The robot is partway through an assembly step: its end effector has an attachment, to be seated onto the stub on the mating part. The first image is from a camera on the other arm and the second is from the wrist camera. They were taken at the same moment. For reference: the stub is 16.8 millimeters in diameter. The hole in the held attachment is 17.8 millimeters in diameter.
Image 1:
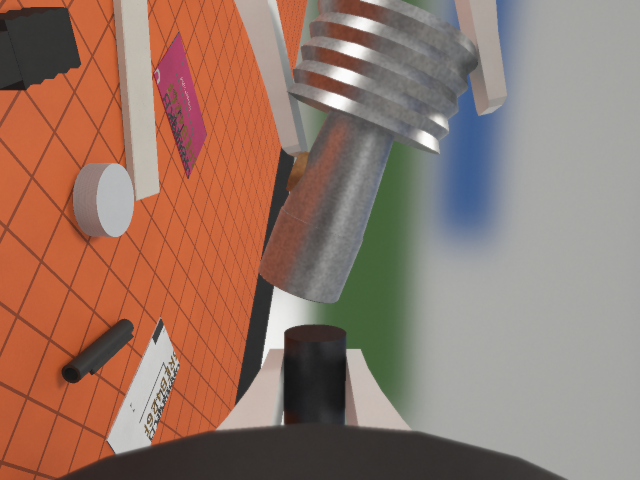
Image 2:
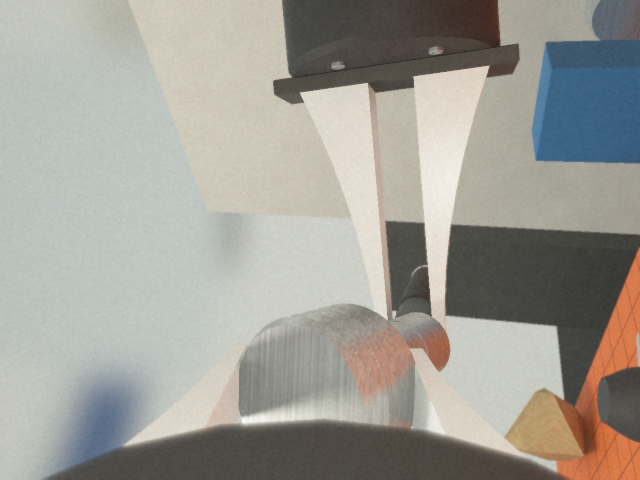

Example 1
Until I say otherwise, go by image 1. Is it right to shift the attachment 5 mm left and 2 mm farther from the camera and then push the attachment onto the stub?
No. That move goes the wrong way. Tilt the attachment's rear end 21° left and 5° farther from the camera, pivoting on its leading end. Shift the attachment 5 mm right and 2 mm farther from the camera. Then guide it straight on.
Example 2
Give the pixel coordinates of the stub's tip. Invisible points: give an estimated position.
[315, 332]
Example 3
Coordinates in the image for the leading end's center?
[298, 284]
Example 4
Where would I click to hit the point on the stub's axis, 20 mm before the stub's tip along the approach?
[316, 259]
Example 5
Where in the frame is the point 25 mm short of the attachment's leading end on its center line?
[333, 195]
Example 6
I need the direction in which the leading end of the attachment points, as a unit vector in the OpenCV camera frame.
[-0.37, 0.91, 0.17]
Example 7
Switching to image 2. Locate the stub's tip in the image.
[409, 340]
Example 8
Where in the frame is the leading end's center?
[419, 344]
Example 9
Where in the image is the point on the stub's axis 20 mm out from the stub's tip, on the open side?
[404, 357]
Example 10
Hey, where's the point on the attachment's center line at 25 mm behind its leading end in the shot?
[384, 361]
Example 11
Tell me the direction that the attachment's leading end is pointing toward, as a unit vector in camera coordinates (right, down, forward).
[0.57, -0.04, 0.82]
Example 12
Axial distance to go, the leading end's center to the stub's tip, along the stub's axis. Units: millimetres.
14 mm
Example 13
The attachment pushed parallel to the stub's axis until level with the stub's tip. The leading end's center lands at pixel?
[421, 333]
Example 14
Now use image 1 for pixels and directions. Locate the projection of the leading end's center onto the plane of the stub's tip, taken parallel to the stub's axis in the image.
[297, 335]
